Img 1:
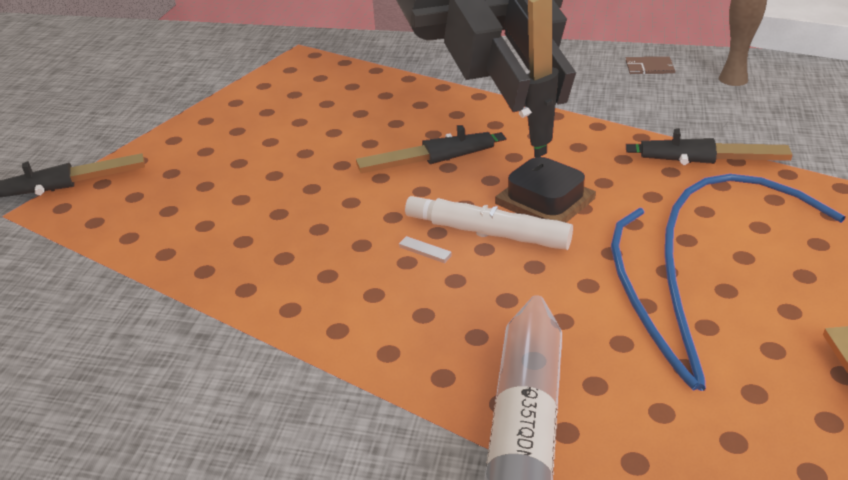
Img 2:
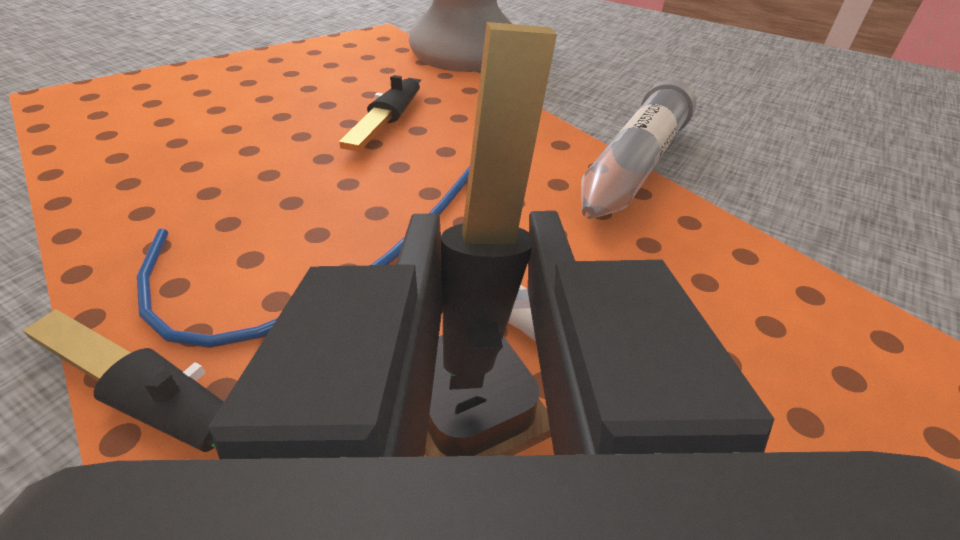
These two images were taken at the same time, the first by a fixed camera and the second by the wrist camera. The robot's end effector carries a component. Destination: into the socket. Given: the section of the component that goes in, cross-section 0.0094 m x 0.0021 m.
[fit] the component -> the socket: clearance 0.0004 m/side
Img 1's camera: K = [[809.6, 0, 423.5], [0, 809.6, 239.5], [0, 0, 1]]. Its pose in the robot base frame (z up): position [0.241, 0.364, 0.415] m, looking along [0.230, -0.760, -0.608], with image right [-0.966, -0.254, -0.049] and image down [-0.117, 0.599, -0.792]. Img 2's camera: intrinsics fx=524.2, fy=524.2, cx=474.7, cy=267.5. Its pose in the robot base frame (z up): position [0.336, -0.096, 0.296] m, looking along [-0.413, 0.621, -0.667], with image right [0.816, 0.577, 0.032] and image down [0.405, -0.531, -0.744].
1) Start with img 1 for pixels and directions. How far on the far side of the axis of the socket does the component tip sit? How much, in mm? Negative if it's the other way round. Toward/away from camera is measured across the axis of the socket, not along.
0
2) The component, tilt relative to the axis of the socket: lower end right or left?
Right
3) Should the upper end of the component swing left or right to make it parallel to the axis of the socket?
Right
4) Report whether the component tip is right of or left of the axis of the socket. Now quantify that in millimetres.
1 mm right
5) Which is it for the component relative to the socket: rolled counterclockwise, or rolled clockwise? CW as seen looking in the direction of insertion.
Clockwise
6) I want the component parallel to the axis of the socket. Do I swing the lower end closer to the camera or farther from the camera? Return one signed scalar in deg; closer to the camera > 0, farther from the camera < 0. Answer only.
5
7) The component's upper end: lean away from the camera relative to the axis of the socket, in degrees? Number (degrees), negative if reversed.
-5
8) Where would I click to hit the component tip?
(541, 154)
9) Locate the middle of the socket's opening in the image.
(538, 167)
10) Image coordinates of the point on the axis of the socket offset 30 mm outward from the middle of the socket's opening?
(540, 120)
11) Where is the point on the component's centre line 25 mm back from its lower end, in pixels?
(541, 117)
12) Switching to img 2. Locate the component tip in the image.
(465, 386)
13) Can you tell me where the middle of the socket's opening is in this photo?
(469, 403)
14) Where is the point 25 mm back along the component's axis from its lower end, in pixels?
(475, 322)
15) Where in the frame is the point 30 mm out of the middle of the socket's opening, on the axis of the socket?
(472, 334)
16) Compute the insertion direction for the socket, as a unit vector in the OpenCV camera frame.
[-0.03, 0.74, 0.67]
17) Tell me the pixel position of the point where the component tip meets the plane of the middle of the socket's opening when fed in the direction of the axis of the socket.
(464, 402)
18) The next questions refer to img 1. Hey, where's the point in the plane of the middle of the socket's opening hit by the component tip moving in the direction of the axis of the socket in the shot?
(541, 167)
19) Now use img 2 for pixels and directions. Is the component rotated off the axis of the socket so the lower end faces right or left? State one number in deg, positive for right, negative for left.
-4
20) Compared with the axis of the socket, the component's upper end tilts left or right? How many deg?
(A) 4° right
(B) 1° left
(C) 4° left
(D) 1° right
A
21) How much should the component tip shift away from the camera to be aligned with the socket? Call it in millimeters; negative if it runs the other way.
0
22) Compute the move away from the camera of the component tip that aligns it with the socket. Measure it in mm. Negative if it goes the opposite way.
0
